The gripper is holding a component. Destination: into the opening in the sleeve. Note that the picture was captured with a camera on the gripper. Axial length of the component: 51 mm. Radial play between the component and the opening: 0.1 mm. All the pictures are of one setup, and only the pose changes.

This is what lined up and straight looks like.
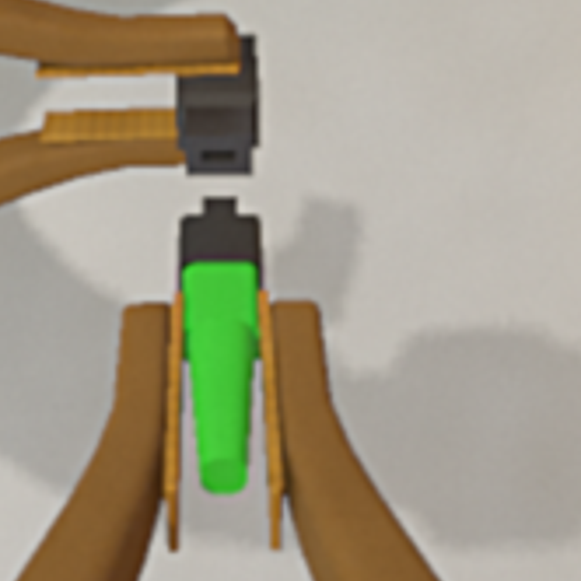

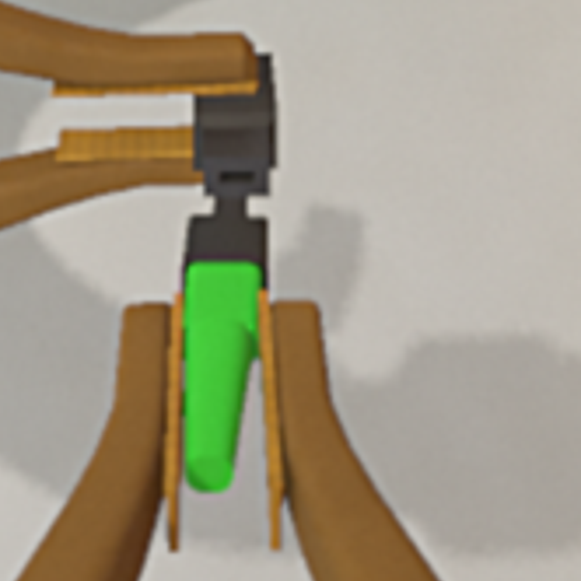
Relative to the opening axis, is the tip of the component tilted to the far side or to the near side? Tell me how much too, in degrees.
far side, 1°
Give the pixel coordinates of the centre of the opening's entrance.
[236, 177]
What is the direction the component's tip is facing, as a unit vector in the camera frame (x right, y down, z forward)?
[0.04, -0.41, 0.91]

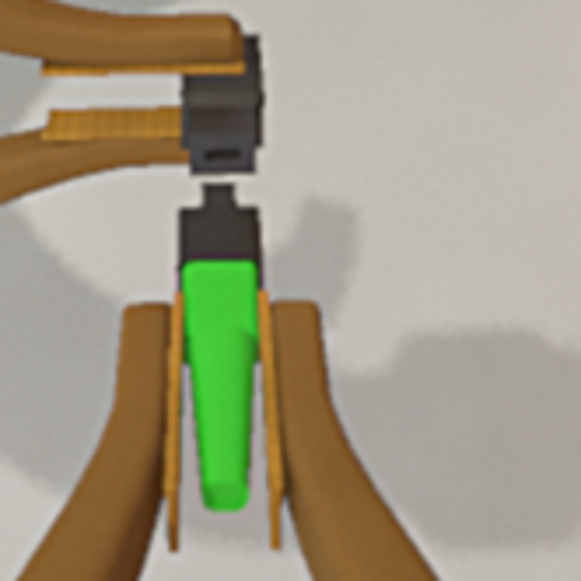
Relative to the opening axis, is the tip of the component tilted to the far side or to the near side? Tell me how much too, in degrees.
near side, 6°
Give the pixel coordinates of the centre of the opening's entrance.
[223, 155]
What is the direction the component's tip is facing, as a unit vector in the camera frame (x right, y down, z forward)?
[-0.03, -0.50, 0.87]

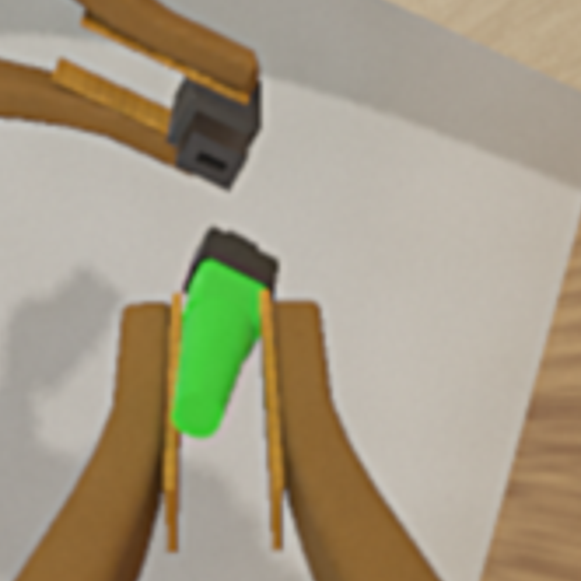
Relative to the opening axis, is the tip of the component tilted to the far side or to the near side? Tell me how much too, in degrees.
far side, 9°
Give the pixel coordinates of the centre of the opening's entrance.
[211, 162]
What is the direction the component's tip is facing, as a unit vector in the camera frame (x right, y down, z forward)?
[0.09, -0.17, 0.98]
